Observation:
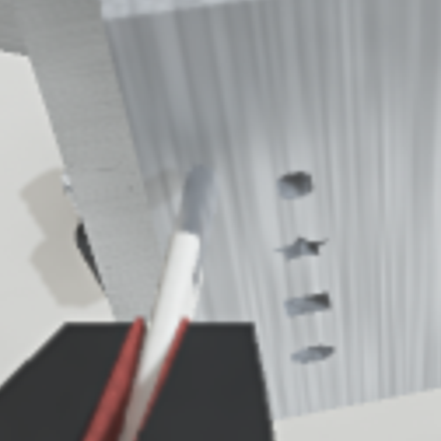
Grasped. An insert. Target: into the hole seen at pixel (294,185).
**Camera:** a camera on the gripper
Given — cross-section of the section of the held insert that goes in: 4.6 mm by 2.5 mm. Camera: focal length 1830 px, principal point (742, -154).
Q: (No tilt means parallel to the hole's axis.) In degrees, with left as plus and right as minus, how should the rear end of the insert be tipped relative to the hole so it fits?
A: -16°
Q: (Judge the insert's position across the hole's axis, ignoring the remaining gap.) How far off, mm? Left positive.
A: 7.5 mm
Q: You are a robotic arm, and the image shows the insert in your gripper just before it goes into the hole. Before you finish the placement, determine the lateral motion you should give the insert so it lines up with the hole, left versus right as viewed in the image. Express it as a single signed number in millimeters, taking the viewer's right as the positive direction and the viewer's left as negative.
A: +7.5 mm
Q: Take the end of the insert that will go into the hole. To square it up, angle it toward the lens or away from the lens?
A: Toward the lens
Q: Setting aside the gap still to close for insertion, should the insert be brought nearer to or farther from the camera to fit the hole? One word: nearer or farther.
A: farther
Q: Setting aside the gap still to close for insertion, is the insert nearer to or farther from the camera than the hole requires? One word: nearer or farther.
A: nearer
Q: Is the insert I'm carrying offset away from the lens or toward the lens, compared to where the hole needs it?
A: It's offset toward the lens.
